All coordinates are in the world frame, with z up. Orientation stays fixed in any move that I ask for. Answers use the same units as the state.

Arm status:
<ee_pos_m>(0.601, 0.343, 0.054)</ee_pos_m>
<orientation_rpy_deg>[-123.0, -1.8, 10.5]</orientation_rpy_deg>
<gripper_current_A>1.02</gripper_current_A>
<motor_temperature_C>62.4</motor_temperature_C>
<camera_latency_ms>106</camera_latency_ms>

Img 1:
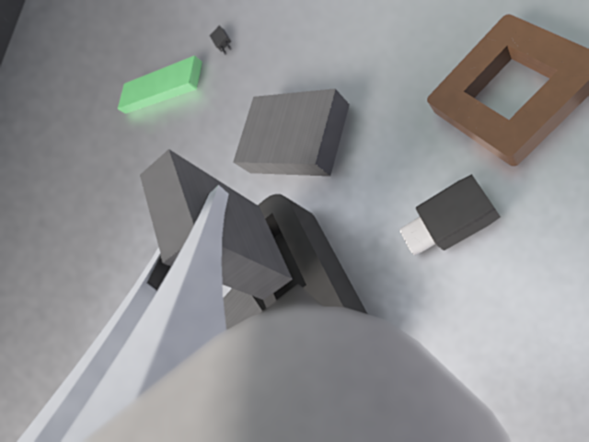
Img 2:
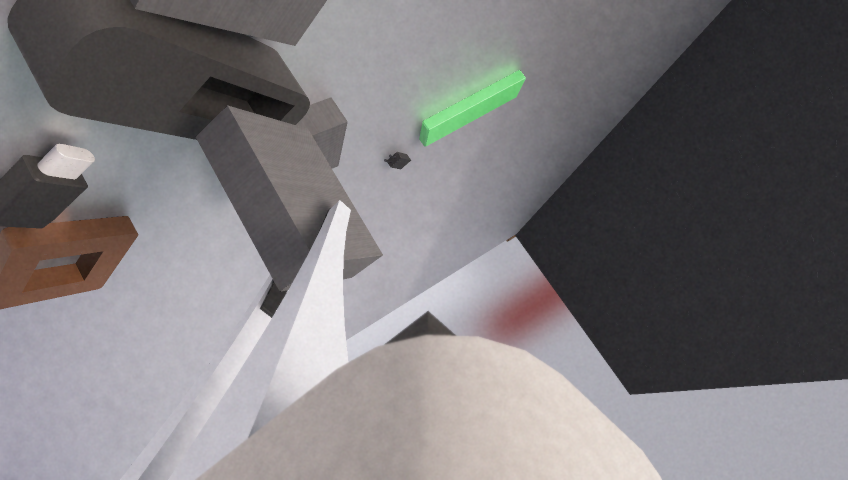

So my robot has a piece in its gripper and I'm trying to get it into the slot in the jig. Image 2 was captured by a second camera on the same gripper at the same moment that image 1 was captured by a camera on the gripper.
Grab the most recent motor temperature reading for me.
62.4 C
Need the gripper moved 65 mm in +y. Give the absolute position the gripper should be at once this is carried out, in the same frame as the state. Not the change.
(0.601, 0.408, 0.054)
